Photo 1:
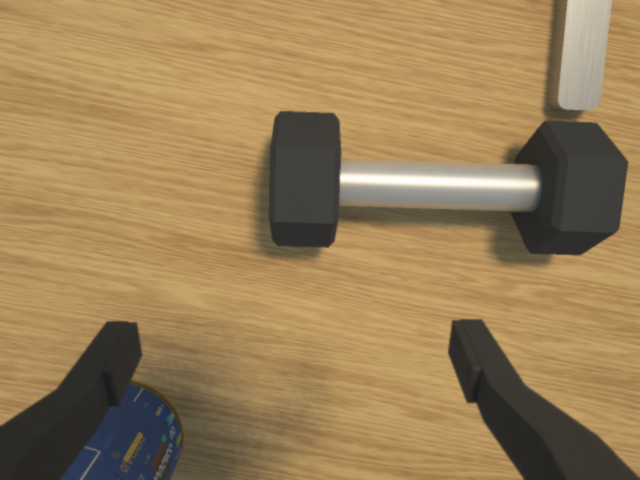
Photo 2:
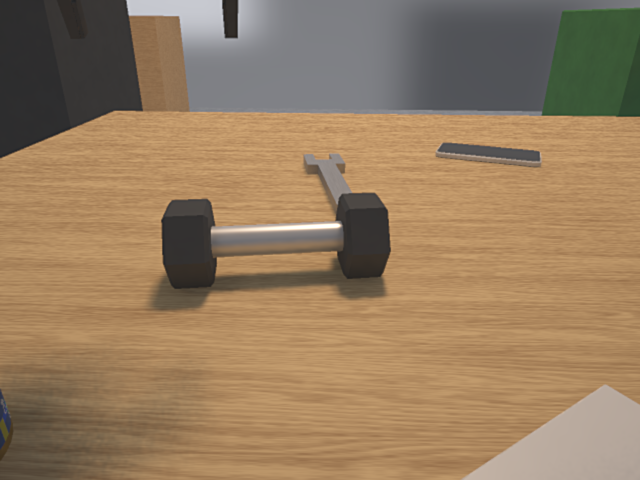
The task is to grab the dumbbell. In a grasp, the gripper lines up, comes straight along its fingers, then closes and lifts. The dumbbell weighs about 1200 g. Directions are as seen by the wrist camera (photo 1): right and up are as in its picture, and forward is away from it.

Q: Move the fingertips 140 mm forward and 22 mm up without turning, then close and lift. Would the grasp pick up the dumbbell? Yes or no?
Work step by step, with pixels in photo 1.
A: Open fingertips: [231, 244] and [383, 244]
Their height above the table: 35 mm
Way in: clear.
The fingers overlap it by 5 mm from their tips.
They meet a corner or a slope.
That's too steep for friction to hold.
Answer: No
